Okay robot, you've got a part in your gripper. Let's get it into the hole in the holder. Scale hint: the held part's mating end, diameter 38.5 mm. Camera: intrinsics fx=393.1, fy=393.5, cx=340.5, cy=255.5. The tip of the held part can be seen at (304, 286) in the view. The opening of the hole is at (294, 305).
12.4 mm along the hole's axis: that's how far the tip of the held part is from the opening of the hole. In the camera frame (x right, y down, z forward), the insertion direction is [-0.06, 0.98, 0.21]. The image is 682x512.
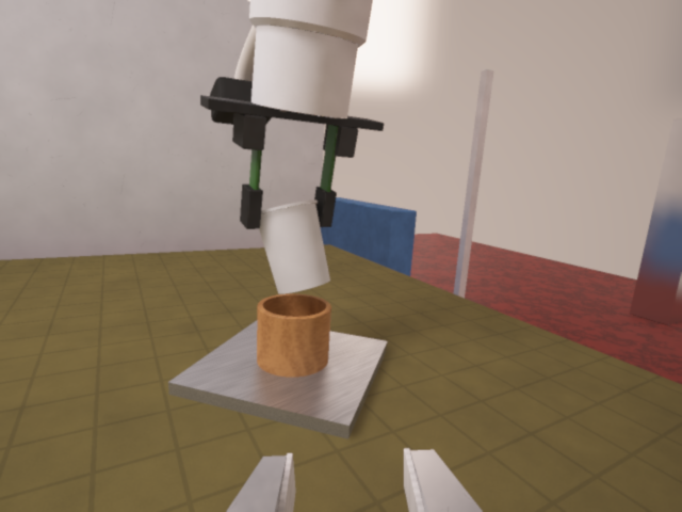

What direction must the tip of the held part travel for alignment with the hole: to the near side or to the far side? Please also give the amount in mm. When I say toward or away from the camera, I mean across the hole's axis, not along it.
Can't tell exactly from this view: somewhere between 10.0 mm to the near side and 0.0 mm. I'd look again from closer, or from another side.

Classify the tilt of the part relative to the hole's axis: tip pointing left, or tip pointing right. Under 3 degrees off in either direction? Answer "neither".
Right

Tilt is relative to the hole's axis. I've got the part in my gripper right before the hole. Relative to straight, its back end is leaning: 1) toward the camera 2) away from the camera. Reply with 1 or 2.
2
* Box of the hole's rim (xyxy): [262, 295, 326, 316]
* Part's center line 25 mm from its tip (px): (296, 253)
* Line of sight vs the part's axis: 84 degrees
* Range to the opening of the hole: 28.7 cm
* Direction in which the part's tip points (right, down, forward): [0.23, 0.97, 0.06]
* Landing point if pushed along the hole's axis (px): (303, 302)
